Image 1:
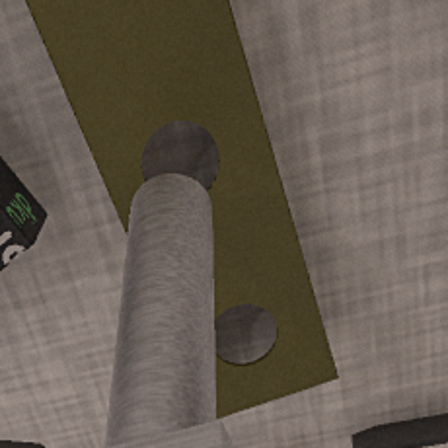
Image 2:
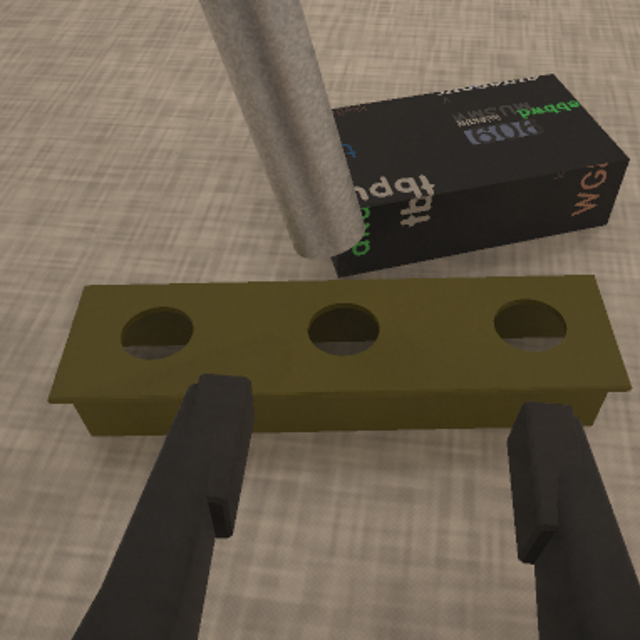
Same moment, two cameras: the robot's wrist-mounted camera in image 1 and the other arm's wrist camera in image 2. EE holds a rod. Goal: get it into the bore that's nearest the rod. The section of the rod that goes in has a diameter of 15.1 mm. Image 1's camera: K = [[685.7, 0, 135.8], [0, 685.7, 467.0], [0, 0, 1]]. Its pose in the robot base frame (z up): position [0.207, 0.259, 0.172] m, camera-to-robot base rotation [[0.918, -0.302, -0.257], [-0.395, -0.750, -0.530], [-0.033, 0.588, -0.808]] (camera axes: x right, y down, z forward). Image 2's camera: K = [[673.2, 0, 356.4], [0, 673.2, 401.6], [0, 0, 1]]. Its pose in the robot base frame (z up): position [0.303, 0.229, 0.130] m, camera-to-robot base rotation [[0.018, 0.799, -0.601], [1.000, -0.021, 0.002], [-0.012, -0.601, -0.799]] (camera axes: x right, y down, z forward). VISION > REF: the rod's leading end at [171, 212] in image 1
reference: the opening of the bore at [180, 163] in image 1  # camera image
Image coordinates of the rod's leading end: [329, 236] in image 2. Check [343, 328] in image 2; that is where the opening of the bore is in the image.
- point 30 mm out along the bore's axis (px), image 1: [183, 203]
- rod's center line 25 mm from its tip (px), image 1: [167, 298]
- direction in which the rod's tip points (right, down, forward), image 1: [0.06, -0.79, 0.61]
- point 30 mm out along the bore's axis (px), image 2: [339, 221]
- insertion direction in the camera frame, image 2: [0.01, 0.60, 0.80]
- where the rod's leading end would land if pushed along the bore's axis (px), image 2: [333, 318]
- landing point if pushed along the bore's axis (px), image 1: [170, 180]
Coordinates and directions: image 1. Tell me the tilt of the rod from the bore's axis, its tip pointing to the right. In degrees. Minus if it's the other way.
+1
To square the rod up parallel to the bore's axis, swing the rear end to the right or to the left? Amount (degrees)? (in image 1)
1 degree right
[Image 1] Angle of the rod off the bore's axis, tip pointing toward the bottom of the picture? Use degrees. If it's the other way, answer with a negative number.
-16
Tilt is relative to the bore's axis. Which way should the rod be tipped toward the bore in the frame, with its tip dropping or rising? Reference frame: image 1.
dropping
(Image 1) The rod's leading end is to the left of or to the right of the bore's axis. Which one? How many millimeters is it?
2.0 mm left
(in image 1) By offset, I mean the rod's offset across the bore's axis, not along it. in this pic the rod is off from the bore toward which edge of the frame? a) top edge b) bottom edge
b
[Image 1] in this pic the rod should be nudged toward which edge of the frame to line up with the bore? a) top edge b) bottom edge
a
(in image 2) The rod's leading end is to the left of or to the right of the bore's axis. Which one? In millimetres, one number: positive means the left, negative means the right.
+2.1
